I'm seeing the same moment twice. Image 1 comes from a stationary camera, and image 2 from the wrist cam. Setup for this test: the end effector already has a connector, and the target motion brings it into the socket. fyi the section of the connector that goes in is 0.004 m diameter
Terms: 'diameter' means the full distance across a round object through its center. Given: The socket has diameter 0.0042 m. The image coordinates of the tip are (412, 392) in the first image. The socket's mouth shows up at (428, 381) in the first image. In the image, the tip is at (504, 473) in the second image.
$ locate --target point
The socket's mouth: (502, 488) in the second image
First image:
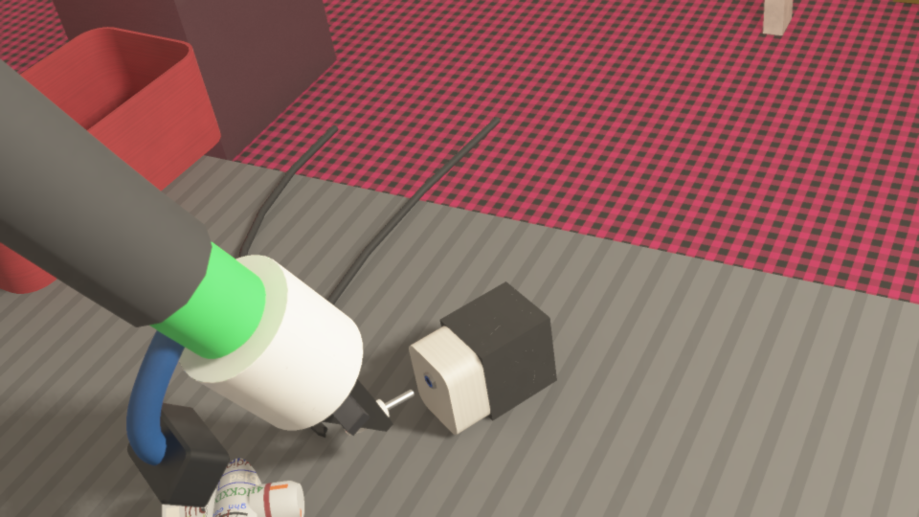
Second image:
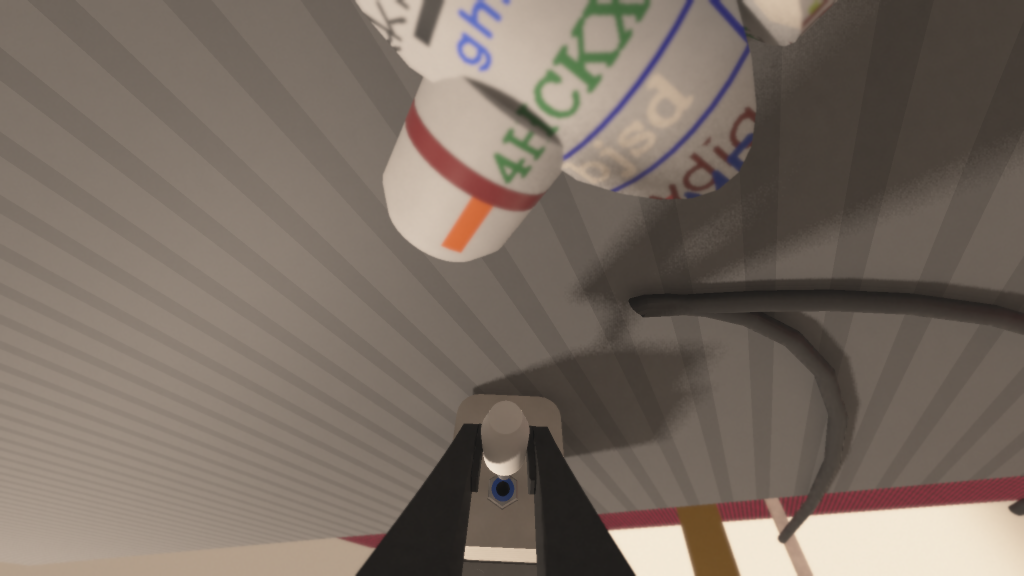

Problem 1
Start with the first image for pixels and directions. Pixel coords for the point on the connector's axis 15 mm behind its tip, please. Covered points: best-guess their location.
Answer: (388, 405)

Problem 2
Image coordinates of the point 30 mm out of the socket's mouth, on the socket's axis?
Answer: (379, 410)

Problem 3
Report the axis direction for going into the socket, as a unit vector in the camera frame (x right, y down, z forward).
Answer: [0.81, -0.45, 0.37]

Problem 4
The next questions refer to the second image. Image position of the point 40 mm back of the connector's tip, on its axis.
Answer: (505, 417)

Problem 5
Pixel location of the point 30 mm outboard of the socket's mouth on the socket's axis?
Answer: (504, 449)

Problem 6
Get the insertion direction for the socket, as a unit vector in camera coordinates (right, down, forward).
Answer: [-0.03, 0.72, 0.69]

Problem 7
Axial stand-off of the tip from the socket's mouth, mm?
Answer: 9.9 mm

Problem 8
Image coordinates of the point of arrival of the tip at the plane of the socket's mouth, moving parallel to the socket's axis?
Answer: (503, 484)

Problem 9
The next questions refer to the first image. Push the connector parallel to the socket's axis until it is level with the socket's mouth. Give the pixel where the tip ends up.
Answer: (428, 383)

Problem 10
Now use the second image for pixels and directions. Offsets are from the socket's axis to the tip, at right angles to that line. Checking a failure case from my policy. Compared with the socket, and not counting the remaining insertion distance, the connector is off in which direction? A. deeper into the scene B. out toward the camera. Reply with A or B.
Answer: A

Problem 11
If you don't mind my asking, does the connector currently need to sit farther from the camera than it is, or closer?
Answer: closer

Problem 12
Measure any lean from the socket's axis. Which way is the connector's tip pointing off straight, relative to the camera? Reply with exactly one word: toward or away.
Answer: away

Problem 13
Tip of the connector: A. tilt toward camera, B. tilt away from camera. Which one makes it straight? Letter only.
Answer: A

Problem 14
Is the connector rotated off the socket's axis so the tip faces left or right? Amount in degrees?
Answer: 0 degrees

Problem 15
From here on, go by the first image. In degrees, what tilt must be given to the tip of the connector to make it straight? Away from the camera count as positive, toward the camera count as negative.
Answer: -3°

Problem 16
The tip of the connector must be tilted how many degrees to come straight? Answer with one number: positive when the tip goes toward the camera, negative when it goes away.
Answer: +3°
